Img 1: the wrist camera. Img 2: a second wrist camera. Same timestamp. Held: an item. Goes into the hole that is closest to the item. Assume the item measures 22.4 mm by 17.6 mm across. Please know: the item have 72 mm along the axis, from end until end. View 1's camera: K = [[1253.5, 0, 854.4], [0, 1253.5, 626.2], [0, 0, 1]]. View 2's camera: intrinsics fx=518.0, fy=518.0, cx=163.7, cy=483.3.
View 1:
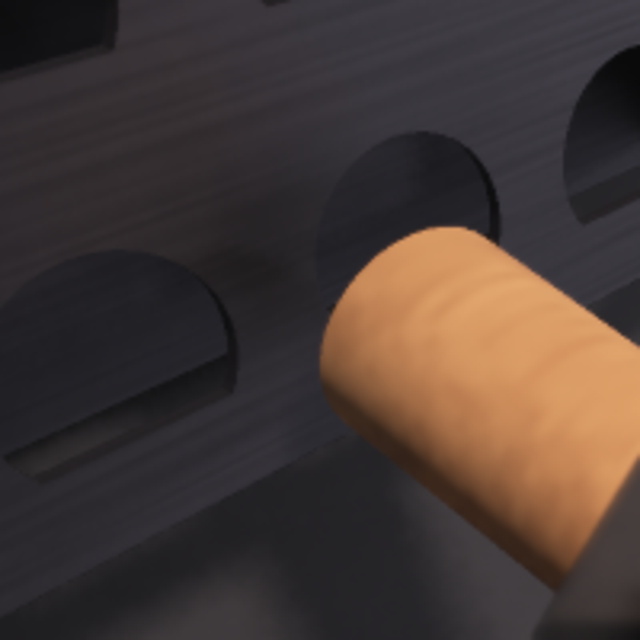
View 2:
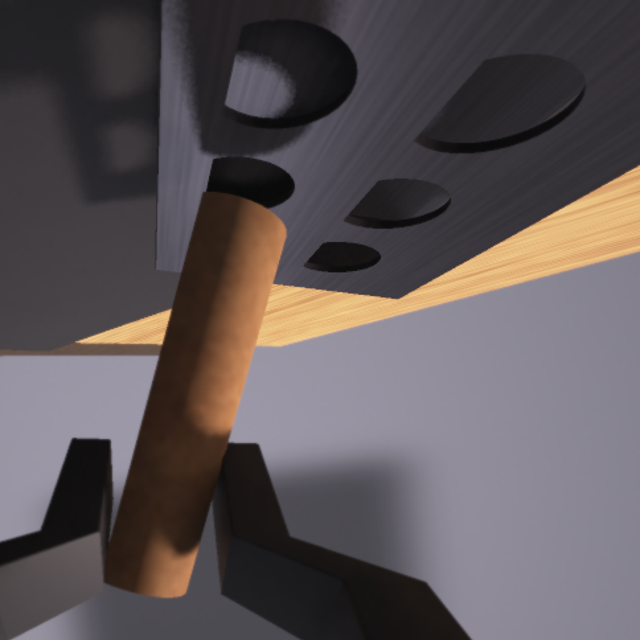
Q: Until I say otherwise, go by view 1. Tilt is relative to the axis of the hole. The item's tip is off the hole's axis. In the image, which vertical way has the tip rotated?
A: Up
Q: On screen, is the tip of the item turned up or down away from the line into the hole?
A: up
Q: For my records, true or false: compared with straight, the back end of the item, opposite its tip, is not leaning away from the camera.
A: False
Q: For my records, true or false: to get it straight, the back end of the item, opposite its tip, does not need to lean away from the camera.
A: True
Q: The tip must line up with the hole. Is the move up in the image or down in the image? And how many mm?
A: 7.4 mm up
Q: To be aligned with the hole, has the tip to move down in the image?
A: no
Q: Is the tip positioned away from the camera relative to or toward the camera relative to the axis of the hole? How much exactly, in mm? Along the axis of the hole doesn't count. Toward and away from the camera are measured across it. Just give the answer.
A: 4.4 mm toward
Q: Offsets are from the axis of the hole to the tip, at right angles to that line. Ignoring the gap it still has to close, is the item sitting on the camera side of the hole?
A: Yes
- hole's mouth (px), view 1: (413, 245)
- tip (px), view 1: (420, 334)
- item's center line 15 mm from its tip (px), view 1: (528, 416)
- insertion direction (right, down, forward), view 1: [-0.79, -0.47, 0.39]
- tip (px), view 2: (229, 223)
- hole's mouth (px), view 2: (239, 186)
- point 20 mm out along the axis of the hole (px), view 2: (227, 284)
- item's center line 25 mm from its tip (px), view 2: (195, 349)
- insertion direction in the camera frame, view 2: [0.11, -0.99, -0.09]
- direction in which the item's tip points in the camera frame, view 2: [0.26, -0.96, -0.08]
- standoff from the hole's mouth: 10.9 mm
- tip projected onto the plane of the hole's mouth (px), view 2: (236, 164)
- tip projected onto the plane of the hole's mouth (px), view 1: (349, 292)
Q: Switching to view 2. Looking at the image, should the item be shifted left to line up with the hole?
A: No
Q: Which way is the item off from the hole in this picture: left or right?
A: left
